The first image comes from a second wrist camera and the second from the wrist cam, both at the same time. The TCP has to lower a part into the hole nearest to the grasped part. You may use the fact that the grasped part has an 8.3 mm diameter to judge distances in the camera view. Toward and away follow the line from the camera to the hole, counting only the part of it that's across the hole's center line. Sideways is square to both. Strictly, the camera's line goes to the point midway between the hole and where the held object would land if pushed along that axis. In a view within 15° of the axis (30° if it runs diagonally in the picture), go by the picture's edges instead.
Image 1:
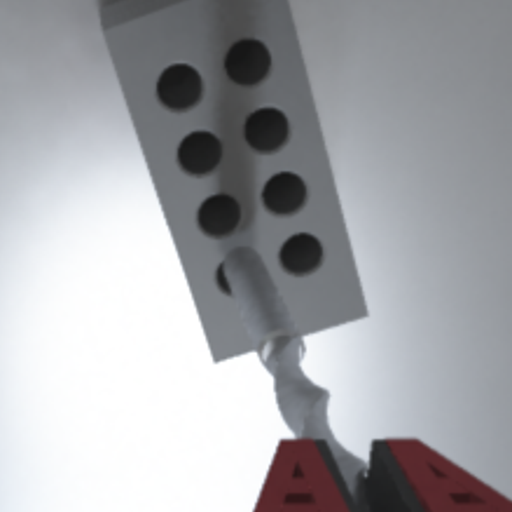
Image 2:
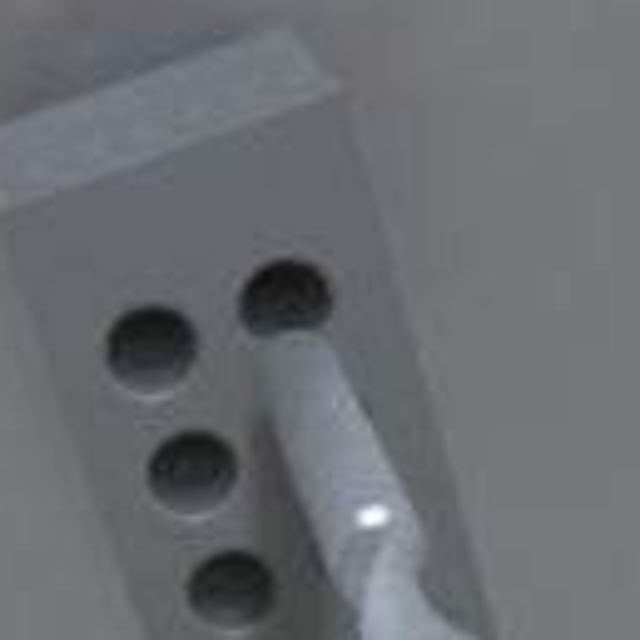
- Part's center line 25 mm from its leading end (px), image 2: (336, 462)
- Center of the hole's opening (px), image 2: (286, 307)
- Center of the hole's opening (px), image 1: (237, 275)
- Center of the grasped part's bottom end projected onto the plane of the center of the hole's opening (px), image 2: (286, 350)

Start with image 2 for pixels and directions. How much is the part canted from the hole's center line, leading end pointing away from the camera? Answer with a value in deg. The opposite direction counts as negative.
-1

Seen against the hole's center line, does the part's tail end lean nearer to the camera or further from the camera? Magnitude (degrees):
1 degree further
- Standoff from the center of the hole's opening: 5 mm
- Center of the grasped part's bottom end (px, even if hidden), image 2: (293, 366)
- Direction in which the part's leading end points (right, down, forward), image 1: [0.00, -0.40, 0.92]
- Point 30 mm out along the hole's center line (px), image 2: (337, 409)

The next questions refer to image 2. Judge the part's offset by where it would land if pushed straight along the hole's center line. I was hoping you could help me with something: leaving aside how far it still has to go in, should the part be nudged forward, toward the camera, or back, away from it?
forward

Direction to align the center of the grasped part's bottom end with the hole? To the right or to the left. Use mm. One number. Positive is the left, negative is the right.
-2

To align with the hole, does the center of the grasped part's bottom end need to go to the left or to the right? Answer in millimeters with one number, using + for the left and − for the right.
-2
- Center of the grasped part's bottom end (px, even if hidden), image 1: (241, 263)
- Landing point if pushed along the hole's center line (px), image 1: (238, 255)
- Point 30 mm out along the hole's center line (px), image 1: (261, 332)
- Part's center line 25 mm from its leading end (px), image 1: (262, 308)
